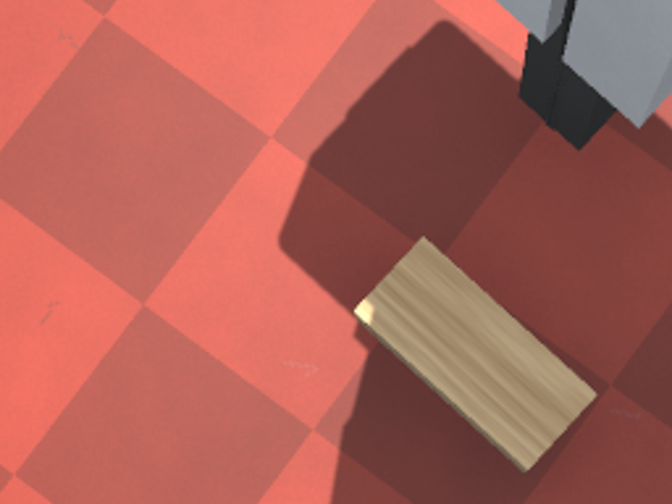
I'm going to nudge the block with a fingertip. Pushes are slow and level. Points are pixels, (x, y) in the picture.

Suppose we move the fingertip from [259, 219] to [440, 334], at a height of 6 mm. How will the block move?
It slides along with almost no turn.
